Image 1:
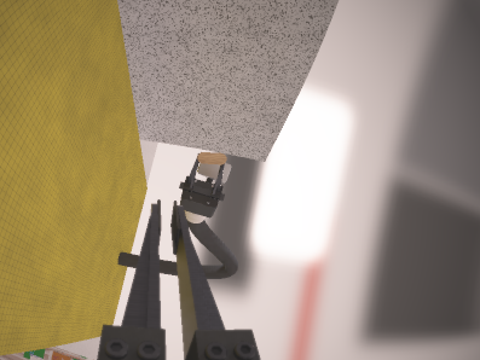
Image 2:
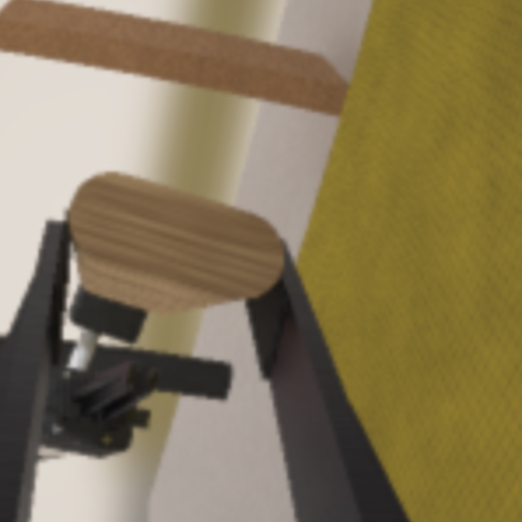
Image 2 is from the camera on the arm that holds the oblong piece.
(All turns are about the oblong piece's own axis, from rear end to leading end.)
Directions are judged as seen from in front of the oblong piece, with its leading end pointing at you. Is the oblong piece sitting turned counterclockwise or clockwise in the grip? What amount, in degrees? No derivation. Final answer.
Counterclockwise, 13 degrees

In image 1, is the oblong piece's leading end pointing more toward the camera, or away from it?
Toward

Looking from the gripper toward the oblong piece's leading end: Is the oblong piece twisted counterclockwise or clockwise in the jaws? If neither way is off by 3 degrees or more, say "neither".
Clockwise

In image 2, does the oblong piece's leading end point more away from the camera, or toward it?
Away
